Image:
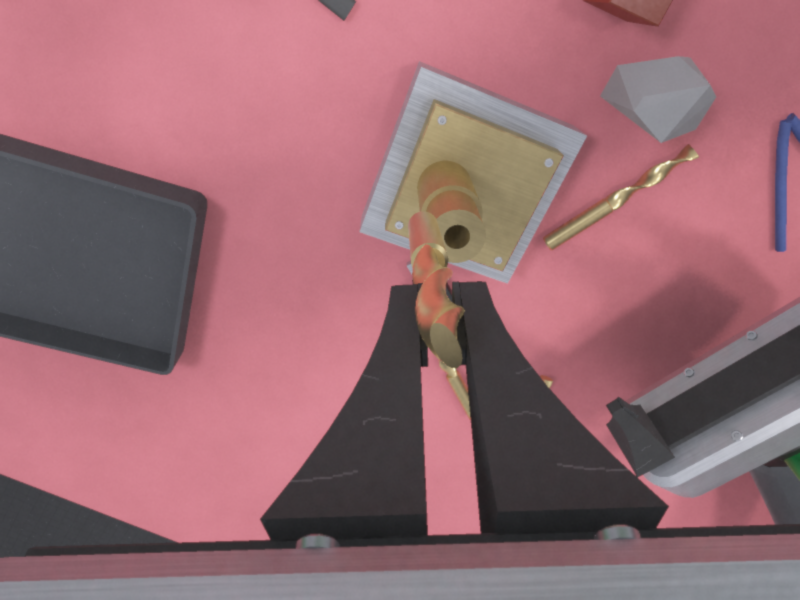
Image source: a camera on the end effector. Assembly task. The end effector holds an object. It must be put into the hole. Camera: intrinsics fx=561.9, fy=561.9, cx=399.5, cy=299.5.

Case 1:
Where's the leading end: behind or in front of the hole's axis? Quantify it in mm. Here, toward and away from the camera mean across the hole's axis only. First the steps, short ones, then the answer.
Leading end at (422, 225), hole at (457, 237)
Gap along the axis ≈ 34.9 mm
Pushed straight in, it lands at (418, 190)
Its miss has a component of 53.8 px toward the viewer
Scale that way ≈ 2.49 px/mm
Offset = 53.8 / 2.49 = 21.6 mm
Final answer: In front, 21.6 mm
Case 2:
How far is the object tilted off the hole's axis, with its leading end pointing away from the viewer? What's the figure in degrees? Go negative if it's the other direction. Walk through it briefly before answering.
Leading end at (422, 225)
50 mm back along its center line: (432, 274)
If it were straight, that would be at (432, 303)
The difference has a component of 27.3 px toward the viewer
At about 3.74 px/mm, that's 27.3 / 3.74 = 7.3 mm
Its back end leans asin(7.3 / 50) = 8° that way, so its leading end points away from the viewer
Final answer: +8
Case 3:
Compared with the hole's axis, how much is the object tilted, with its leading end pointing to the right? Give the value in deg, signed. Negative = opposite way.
-2
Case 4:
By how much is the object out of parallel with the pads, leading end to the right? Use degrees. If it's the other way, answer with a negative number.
-1
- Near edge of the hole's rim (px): (454, 225)
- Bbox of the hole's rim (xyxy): [444, 224, 470, 249]
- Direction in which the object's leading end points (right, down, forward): [-0.01, -0.35, 0.94]
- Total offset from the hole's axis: 24.2 mm
